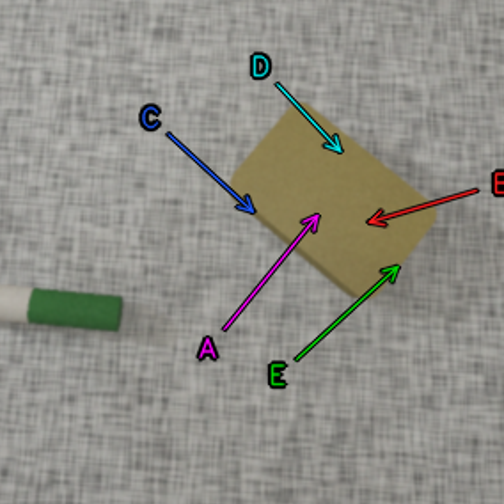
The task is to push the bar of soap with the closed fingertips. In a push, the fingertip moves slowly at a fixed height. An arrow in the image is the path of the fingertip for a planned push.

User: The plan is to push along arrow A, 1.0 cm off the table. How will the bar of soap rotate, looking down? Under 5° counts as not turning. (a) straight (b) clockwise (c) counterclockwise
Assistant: a
